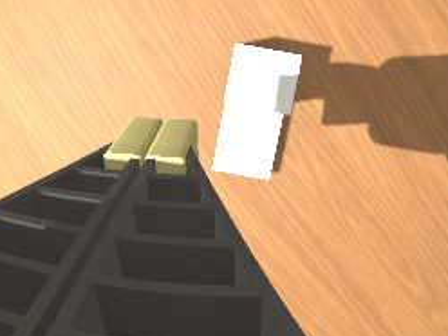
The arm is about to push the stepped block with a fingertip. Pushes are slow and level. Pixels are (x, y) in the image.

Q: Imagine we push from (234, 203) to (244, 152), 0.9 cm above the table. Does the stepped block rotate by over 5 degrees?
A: No
